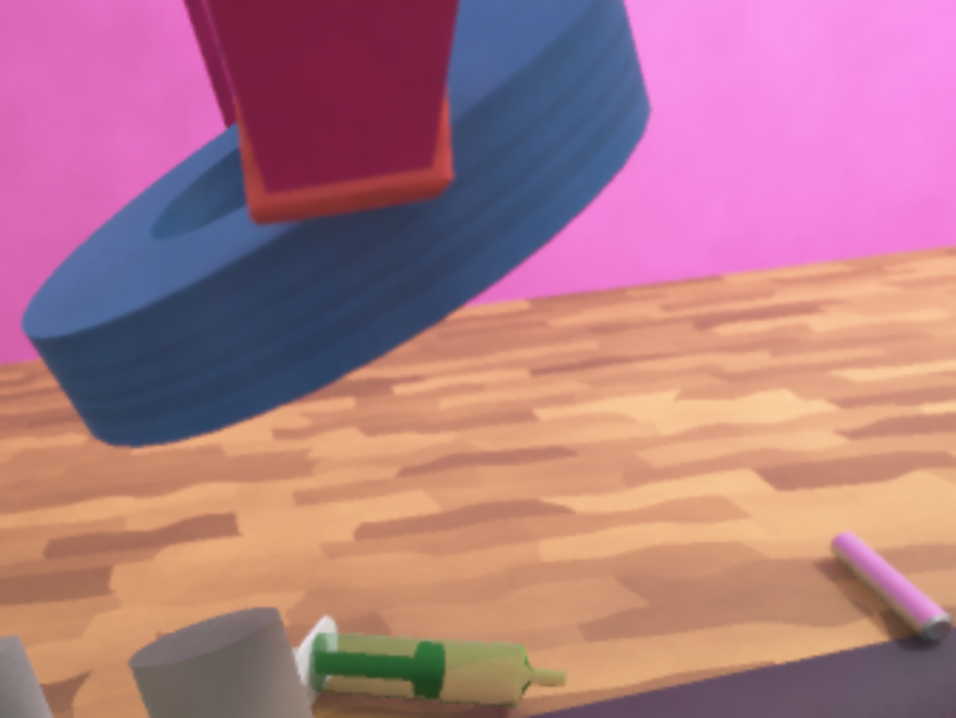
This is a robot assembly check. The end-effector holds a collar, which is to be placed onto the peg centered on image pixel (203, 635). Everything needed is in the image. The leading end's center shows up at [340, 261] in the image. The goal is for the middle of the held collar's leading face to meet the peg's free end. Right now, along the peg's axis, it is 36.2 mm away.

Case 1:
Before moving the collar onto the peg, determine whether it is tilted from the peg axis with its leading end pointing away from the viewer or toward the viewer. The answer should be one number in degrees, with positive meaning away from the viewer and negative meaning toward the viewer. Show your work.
If it were straight, the collar would be seen about 94° from end-on
It's seen about 76° from end-on
Its rear end leans 94 - 76 = 18° toward the viewer, so its leading end points away from the viewer
Answer: 18
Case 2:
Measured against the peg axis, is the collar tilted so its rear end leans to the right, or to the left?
left
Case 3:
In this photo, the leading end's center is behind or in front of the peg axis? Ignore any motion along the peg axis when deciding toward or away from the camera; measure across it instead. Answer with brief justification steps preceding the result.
Leading end at [340, 261], peg at [203, 635]
Gap along the axis ≈ 36.2 mm
Pushed straight on, it lands at [426, 587]
Its miss has a component of 23.3 px toward the viewer
Scale that way ≈ 1.67 px/mm
Offset = 23.3 / 1.67 = 14.0 mm
Answer: in front
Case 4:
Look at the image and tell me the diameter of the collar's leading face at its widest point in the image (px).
648 px
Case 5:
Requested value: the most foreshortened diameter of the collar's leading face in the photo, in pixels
171 px
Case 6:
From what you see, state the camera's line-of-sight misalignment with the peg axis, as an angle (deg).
79°
